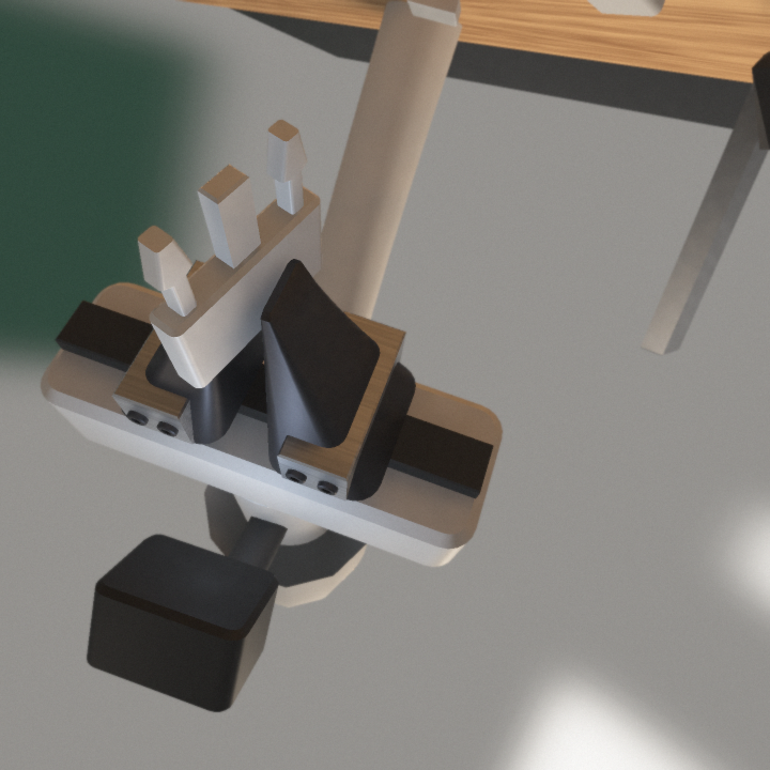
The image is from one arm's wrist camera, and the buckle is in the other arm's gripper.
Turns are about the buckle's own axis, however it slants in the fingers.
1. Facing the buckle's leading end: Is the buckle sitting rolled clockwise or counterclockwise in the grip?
clockwise

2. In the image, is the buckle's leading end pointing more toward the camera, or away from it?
toward
